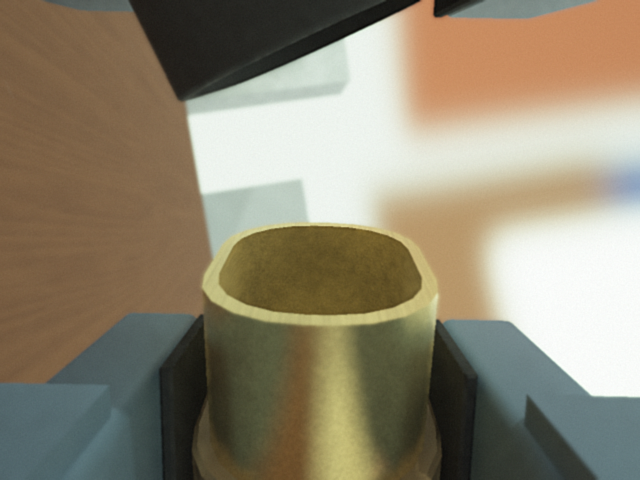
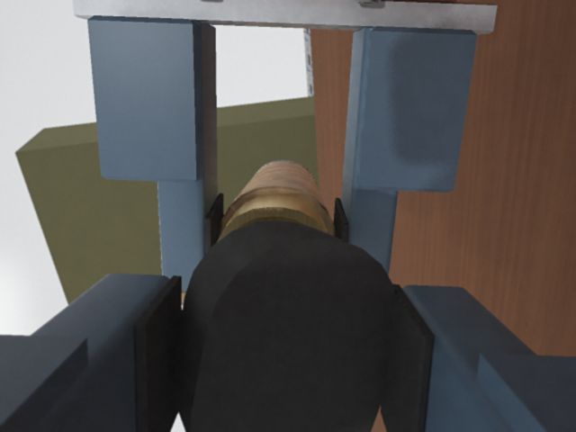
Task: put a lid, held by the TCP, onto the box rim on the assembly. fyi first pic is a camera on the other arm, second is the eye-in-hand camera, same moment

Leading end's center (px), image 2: (267, 334)
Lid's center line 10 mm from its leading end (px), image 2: (292, 361)
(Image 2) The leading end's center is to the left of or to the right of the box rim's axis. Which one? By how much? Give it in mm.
Left, 0.1 mm
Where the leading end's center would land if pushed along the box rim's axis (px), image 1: (321, 260)
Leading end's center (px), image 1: (325, 39)
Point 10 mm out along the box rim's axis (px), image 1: (322, 179)
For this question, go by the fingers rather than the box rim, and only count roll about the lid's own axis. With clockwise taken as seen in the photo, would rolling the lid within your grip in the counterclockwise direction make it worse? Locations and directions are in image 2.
No
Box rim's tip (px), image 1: (320, 260)
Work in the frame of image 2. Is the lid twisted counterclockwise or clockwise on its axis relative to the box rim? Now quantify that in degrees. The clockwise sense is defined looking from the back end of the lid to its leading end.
Clockwise, 10°
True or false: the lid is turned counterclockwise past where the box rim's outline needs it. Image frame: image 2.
False
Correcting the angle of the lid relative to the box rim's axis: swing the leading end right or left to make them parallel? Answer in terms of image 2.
Right
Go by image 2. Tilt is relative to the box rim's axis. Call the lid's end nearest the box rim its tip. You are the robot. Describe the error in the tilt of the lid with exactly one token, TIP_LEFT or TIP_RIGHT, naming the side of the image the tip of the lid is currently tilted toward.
TIP_LEFT
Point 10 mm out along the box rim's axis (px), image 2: (271, 301)
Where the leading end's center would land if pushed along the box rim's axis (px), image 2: (273, 285)
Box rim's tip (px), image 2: (273, 285)
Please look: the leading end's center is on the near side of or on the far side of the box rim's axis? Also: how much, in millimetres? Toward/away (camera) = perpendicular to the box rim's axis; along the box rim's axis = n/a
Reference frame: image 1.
0.0 mm
